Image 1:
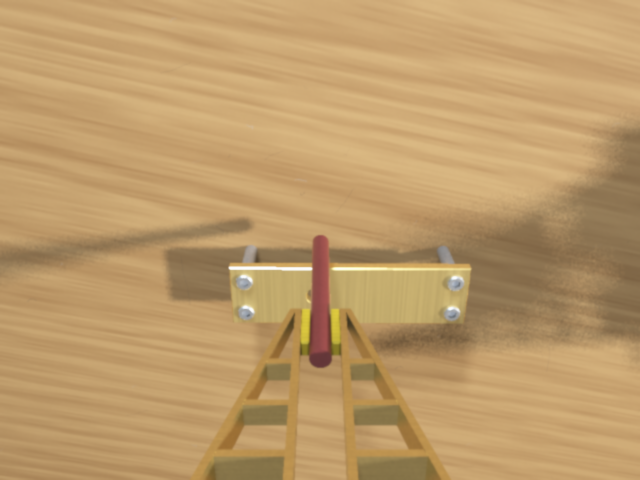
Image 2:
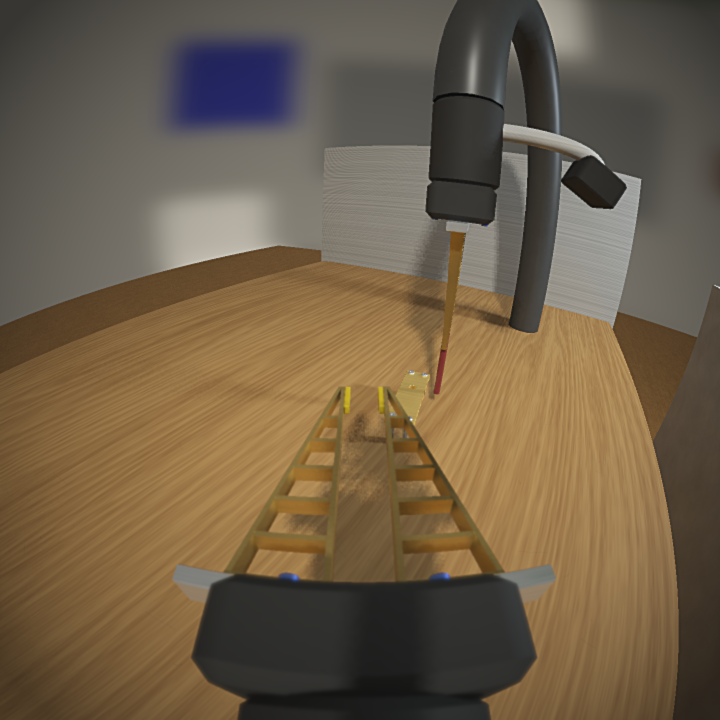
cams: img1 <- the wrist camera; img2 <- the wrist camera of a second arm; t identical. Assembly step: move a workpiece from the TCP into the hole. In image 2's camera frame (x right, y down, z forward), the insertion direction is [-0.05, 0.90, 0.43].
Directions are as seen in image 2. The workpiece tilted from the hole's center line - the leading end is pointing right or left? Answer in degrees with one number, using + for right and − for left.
0

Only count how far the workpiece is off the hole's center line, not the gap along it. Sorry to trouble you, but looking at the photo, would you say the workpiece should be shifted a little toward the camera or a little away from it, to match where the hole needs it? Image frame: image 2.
away

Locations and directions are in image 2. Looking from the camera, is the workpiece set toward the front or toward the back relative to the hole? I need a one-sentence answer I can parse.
It is set toward the front.

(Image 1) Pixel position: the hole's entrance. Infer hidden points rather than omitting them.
(314, 296)

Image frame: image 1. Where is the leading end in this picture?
(320, 242)

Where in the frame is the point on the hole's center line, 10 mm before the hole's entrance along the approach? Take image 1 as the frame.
(314, 310)

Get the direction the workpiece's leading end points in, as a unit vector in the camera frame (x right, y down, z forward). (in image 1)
[0.00, -0.45, 0.89]

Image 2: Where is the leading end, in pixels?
(436, 392)

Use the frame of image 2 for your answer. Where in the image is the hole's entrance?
(412, 387)

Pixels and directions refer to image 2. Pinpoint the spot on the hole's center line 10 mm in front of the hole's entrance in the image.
(414, 378)

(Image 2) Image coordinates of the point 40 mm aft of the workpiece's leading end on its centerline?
(443, 354)

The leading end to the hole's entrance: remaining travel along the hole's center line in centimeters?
0.0 cm

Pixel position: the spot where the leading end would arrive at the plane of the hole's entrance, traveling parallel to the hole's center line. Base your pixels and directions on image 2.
(436, 392)

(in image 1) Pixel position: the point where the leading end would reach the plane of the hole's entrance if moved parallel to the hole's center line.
(320, 242)

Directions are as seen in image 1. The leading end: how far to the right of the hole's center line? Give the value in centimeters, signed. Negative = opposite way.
+0.2

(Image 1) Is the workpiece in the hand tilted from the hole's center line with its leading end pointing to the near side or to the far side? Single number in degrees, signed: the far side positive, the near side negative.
0
